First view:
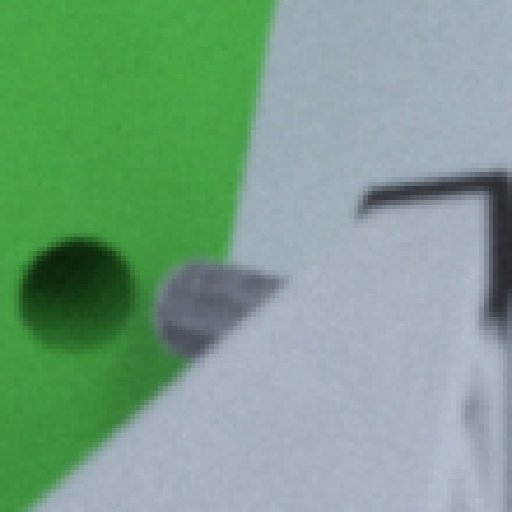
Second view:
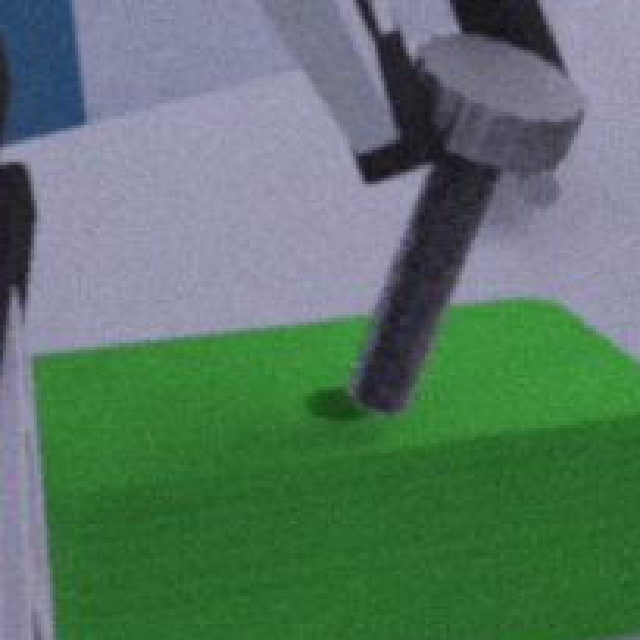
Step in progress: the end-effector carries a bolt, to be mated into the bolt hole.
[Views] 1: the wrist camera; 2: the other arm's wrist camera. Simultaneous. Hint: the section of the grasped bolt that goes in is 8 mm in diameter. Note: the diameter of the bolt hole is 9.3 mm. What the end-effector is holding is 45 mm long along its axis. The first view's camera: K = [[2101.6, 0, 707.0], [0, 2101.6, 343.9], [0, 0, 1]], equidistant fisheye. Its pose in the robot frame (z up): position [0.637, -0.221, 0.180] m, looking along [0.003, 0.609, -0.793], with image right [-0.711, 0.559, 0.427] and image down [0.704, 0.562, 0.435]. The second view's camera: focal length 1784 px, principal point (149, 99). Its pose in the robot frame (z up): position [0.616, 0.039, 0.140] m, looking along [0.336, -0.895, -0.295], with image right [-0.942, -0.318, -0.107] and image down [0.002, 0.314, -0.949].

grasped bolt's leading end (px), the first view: (195, 308)
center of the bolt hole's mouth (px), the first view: (76, 296)
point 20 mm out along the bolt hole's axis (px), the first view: (132, 391)
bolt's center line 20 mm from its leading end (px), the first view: (347, 351)
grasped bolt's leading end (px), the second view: (375, 396)
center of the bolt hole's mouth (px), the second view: (340, 404)
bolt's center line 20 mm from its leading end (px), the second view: (429, 260)
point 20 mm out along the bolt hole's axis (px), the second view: (343, 253)
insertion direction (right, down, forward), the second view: [0.01, 0.96, 0.27]
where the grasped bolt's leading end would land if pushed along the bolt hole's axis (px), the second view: (374, 431)
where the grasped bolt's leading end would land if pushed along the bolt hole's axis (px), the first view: (181, 289)
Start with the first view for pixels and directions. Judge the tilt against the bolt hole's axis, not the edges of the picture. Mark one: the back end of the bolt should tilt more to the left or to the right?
left
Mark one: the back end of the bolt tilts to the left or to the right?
right
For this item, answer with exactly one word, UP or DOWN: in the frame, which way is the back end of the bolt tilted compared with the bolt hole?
UP
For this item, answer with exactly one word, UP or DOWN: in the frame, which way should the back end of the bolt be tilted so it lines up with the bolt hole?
DOWN
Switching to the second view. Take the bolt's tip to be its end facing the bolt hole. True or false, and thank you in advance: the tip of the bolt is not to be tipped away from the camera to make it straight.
True
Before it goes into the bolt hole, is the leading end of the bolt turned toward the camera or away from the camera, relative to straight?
away
